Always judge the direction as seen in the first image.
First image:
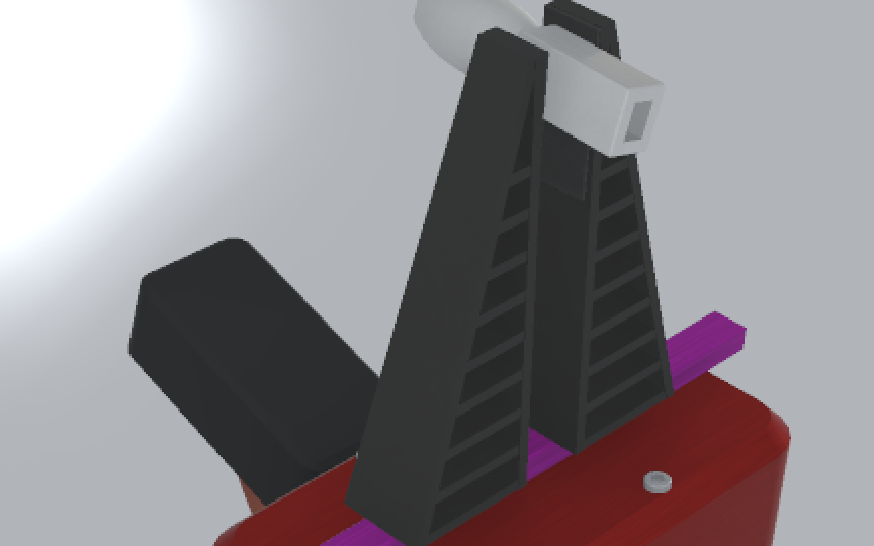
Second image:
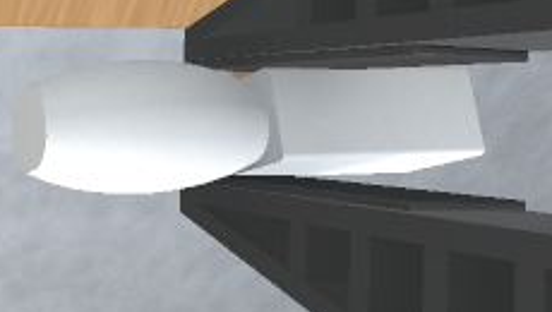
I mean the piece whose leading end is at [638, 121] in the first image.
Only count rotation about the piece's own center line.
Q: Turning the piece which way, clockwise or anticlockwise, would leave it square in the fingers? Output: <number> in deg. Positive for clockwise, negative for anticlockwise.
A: -14
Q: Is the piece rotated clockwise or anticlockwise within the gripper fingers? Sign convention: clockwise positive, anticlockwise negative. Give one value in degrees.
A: 14
